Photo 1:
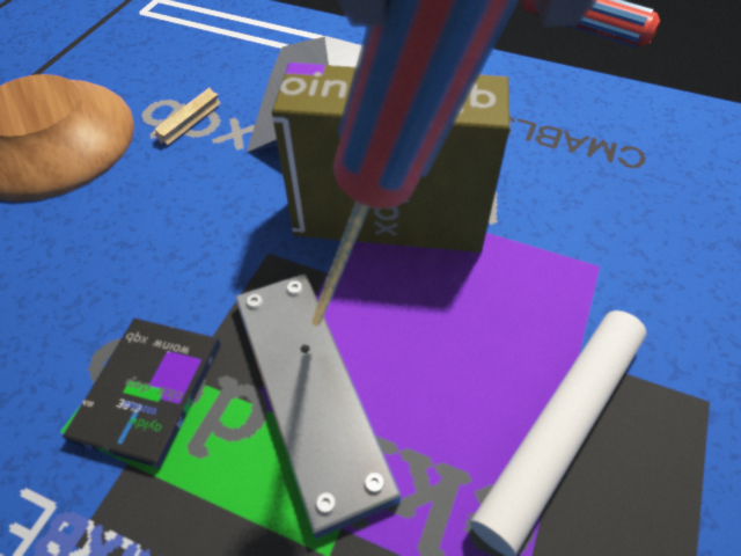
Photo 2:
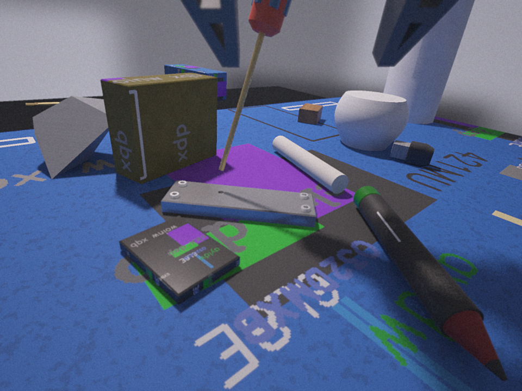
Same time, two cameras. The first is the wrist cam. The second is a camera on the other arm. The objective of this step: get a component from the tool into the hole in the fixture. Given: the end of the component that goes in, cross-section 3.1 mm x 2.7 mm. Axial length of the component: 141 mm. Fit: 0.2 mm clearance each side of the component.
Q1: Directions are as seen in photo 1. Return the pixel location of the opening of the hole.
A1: x=305, y=348
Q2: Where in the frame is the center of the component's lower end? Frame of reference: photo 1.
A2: x=316, y=322
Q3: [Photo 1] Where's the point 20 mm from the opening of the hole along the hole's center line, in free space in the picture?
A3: x=298, y=314
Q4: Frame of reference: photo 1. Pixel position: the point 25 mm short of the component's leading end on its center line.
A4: x=330, y=286
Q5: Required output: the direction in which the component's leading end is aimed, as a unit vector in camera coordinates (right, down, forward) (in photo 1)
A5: [-0.23, 0.45, 0.86]
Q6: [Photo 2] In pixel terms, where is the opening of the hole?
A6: x=220, y=192
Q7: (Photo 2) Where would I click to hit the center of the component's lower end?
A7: x=221, y=169
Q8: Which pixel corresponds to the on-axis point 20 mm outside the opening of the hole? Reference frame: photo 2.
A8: x=221, y=159
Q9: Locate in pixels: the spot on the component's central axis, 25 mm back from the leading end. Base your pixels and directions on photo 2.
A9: x=234, y=126
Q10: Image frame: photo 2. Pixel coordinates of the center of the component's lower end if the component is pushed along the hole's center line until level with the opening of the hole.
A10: x=220, y=187
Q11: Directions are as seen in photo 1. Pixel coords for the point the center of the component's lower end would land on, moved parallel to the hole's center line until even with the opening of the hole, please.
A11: x=319, y=341
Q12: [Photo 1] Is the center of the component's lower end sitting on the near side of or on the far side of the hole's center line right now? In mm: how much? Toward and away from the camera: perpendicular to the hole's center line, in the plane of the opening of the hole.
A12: 1.8 mm to the far side
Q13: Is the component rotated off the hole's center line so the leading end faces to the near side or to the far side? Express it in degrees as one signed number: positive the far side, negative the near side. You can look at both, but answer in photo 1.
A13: 12
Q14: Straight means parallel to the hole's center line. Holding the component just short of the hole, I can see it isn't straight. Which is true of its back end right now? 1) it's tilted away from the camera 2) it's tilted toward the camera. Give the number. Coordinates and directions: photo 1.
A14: 2
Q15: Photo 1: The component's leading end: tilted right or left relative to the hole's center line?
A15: left
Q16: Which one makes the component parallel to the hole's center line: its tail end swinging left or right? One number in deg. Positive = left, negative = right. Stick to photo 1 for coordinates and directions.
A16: 12
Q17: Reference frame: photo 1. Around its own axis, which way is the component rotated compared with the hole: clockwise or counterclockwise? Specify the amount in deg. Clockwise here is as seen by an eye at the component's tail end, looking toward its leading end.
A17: Hard to tell from this view: probably between 47 degrees clockwise and 15 degrees clockwise. A closer look or another angle would help.
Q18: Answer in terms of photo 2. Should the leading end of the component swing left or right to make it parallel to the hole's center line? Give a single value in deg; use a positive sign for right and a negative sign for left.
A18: 15
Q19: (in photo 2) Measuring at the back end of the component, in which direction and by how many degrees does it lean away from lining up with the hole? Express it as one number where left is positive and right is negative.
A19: -15°
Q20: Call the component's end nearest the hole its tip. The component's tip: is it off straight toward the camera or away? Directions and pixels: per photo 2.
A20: Toward, by 7°.
